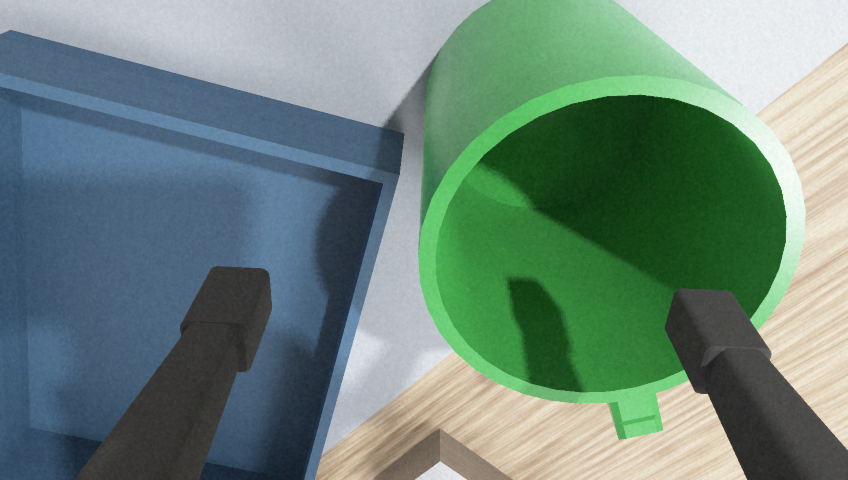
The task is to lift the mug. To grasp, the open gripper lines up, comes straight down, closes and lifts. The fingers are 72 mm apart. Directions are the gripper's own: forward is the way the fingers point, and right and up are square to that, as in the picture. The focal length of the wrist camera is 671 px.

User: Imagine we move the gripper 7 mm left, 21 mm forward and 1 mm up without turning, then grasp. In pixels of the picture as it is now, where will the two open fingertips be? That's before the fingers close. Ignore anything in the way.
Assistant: (260, 226) and (607, 243)

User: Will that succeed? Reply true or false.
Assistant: true
